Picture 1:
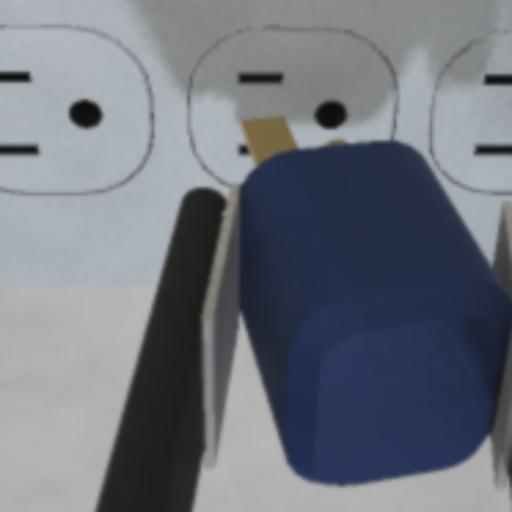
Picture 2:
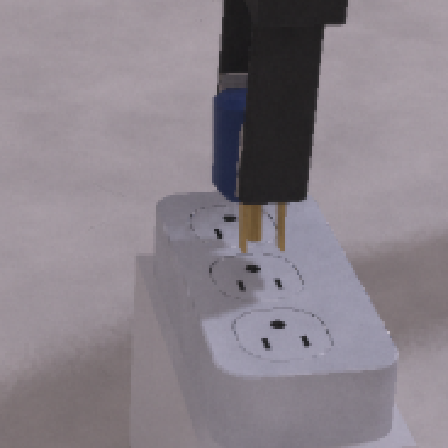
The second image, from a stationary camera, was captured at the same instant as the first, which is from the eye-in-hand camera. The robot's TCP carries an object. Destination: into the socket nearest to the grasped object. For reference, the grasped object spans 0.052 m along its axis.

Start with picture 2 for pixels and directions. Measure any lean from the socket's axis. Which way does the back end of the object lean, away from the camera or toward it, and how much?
Away from the camera, 11 degrees.
